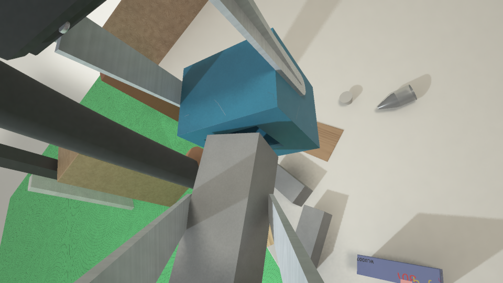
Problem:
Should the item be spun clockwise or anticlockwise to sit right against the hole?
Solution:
anticlockwise
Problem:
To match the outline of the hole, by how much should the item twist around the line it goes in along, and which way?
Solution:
Anticlockwise, 7.2°.
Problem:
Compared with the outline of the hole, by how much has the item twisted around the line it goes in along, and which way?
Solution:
Clockwise, 7.2°.
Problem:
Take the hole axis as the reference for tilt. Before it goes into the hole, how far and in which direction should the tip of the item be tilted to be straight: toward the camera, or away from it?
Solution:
2.5° toward the camera
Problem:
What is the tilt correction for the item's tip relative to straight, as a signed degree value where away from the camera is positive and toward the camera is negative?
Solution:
-2.5°
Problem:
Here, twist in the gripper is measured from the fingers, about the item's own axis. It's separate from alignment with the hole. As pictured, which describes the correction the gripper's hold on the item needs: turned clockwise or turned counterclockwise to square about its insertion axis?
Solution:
It needs to be turned clockwise.
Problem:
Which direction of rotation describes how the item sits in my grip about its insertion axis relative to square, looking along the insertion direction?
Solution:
Counterclockwise
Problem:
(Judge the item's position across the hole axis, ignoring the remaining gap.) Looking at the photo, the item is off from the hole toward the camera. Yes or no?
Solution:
Yes
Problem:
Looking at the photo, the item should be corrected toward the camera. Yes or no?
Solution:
No
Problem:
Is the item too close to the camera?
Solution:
Yes.
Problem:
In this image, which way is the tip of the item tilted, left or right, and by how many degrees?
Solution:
Right, 10.3 degrees
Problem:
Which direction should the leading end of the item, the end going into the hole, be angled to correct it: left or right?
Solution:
left
